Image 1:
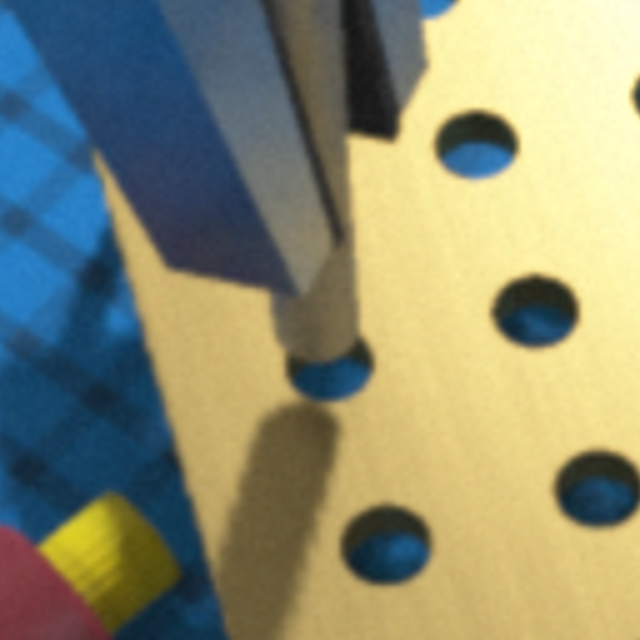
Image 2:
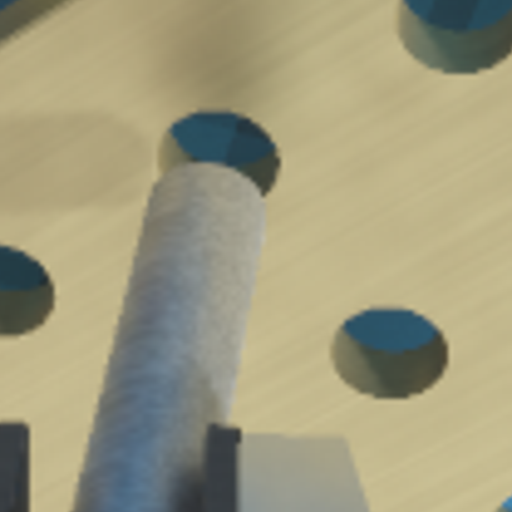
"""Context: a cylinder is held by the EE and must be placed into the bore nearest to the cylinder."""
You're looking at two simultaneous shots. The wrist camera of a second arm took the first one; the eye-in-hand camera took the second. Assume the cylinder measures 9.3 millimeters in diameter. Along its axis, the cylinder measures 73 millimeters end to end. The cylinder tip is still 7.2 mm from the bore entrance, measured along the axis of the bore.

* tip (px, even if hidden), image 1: (316, 326)
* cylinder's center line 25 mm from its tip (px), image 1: (304, 198)
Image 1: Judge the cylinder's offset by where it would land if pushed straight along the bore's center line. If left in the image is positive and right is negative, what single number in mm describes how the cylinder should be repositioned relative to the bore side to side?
-0.7 mm
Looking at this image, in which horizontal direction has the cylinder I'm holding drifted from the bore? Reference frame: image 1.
To the left.
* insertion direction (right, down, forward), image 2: [0.07, -0.52, 0.85]
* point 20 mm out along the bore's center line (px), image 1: (313, 259)
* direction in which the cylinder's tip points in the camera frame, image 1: [-0.04, 0.35, 0.94]
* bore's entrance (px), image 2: (218, 161)
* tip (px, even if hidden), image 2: (208, 205)
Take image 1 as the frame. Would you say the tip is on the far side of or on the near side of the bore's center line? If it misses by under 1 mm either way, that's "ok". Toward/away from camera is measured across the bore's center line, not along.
ok
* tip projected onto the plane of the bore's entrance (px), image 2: (217, 153)
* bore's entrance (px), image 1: (329, 363)
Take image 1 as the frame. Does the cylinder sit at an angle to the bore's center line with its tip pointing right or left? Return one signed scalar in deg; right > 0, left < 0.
-1.7
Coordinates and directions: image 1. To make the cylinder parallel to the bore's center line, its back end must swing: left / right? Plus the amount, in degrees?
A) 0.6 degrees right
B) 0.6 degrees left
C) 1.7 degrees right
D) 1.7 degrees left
D
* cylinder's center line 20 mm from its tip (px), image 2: (170, 382)
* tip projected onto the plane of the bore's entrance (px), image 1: (322, 362)
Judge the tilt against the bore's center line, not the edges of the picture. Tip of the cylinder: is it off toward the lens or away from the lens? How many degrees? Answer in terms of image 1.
Away from the lens, 3.3°
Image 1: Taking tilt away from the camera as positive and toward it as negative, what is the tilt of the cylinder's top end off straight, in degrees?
-3.3°
